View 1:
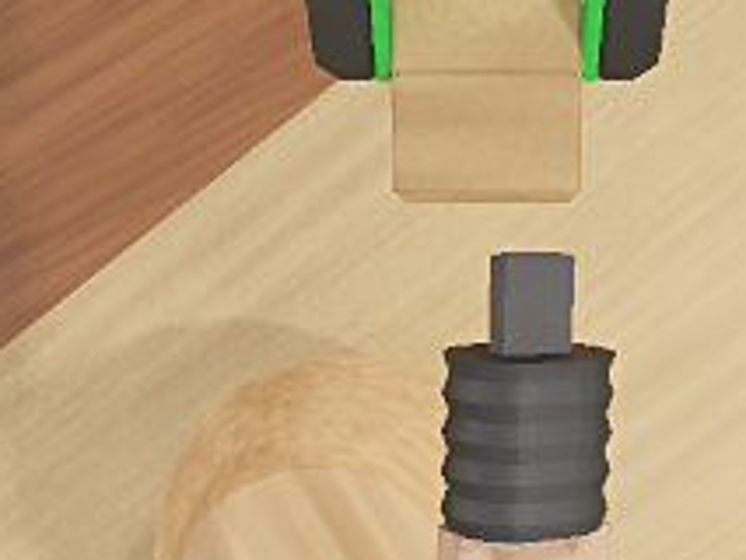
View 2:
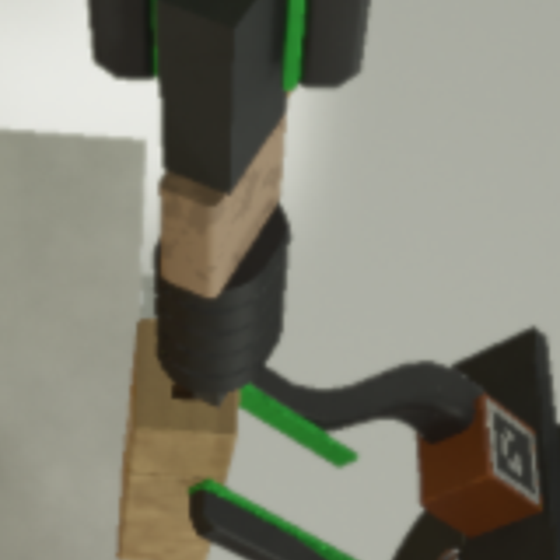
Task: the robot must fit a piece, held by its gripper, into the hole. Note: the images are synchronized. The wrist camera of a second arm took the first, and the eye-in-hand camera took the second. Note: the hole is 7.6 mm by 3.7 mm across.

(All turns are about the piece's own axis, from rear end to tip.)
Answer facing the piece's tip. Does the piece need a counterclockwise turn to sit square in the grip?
No
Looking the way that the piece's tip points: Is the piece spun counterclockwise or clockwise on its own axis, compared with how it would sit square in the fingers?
Clockwise
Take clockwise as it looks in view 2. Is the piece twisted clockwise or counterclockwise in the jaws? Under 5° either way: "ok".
Clockwise
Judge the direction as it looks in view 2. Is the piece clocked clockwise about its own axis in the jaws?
Yes
